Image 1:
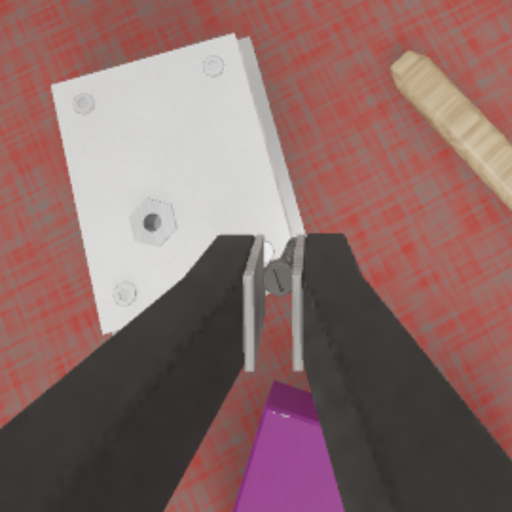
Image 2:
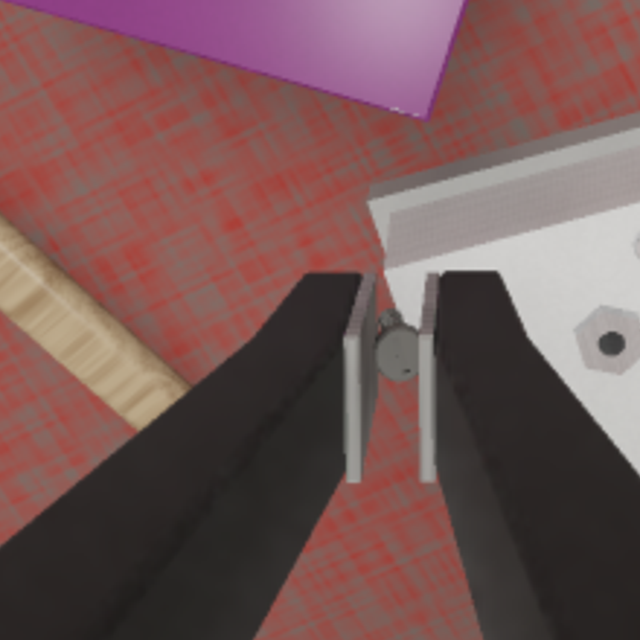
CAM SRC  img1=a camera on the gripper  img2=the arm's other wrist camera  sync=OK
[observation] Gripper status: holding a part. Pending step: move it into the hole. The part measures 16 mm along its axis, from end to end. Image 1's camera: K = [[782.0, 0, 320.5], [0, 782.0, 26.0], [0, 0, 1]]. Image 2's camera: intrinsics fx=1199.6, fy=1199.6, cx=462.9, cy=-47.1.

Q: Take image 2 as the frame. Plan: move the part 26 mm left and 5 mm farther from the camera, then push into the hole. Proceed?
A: No. That move goes the wrong way. Swing the part's rear end 8° left and 20° farther from the camera, pivoting on its tip. Shift the part 26 mm right and 5 mm farther from the camera. Then slide it straight in.
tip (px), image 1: (295, 244)
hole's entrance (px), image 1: (152, 222)
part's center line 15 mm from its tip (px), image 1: (279, 278)
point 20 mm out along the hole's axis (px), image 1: (125, 220)
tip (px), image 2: (390, 320)
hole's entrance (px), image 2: (611, 344)
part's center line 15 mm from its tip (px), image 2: (400, 352)
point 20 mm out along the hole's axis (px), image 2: (635, 457)
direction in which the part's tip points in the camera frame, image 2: [-0.13, 0.07, 0.99]
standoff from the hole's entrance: 1 mm
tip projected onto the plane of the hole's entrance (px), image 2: (391, 315)
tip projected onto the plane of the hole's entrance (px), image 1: (295, 244)

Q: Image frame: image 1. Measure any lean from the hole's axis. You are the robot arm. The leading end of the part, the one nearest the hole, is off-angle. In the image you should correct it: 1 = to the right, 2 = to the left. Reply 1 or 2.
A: 2

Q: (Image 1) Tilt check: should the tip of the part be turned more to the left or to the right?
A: left
